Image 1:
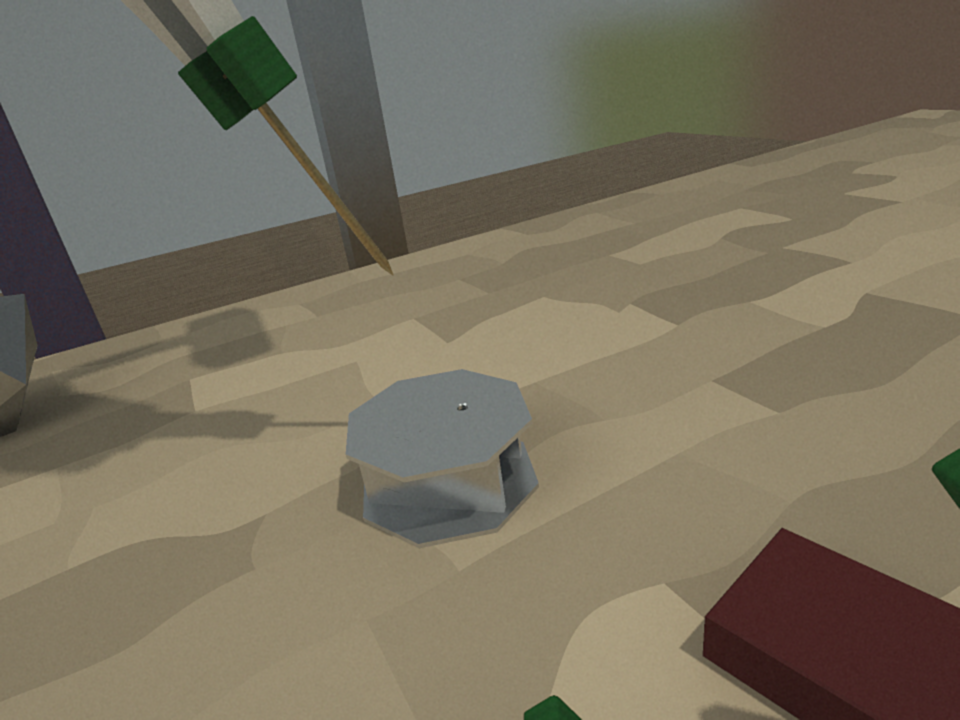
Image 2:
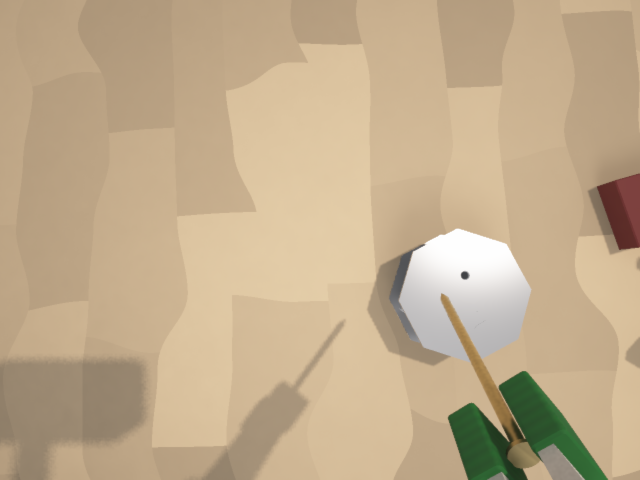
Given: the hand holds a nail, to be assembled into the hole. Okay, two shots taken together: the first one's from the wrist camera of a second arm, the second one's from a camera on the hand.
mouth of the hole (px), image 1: x=462, y=406
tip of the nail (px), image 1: x=393, y=275
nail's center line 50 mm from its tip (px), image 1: x=296, y=150
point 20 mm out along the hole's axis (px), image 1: x=453, y=356
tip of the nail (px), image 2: x=441, y=293
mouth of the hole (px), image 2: x=465, y=275
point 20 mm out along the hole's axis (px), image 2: x=481, y=274
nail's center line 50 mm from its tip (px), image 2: x=483, y=375
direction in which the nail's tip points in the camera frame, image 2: [0.05, -0.33, 0.94]
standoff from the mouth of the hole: 44 mm
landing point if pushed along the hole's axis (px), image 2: x=414, y=291
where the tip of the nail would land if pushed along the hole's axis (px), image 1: x=415, y=385

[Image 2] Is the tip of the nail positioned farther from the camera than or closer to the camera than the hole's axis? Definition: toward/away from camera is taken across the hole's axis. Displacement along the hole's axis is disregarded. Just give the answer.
closer

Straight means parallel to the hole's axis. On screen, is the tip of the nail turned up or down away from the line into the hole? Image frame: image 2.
up

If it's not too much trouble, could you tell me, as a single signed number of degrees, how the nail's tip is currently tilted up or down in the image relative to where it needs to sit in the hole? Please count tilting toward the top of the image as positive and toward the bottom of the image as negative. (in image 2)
+25°

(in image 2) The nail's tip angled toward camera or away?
away

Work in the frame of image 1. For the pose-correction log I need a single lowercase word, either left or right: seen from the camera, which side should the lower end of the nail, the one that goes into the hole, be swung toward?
left

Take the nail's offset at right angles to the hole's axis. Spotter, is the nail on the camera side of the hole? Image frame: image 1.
No
